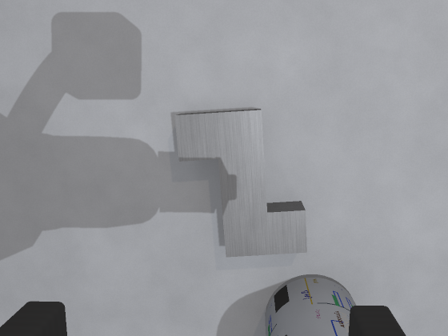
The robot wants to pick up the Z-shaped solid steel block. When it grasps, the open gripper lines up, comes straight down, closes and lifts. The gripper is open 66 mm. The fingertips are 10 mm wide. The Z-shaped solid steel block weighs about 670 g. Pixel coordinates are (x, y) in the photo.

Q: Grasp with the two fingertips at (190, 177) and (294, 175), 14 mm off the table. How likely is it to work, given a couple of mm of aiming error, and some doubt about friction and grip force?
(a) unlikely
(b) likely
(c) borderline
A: b
